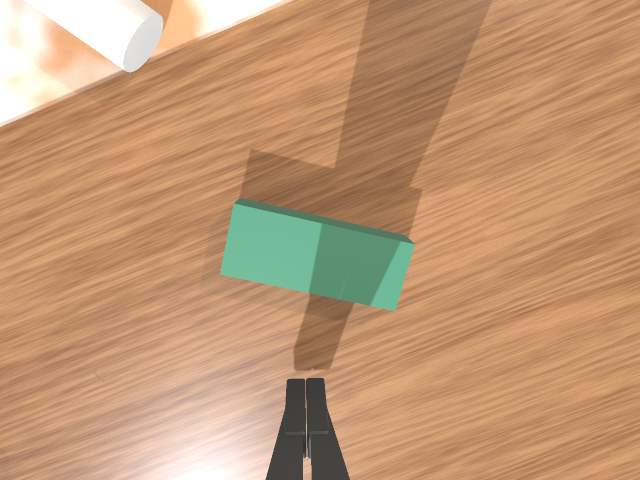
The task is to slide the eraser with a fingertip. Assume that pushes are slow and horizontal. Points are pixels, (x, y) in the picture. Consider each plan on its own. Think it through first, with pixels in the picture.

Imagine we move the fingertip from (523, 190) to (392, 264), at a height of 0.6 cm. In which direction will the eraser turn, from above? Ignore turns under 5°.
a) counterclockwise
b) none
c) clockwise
Center of mass: (316, 254)
Looking along the push, its line passes 1.4 cm left of the center of mass.
Pushing on the left turns it clockwise.
Answer: c

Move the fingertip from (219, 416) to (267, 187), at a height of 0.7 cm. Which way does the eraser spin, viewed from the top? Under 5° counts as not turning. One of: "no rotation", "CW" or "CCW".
Center of mass: (316, 254)
Looking along the push, its line passes 1.7 cm left of the center of mass.
Pushing on the left turns it clockwise.
Answer: CW

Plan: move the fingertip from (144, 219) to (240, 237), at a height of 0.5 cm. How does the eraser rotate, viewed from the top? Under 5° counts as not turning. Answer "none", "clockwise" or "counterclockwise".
Center of mass: (316, 254)
The line of the push goes through the center of mass.
That leaves almost no lever to turn it.
Answer: none
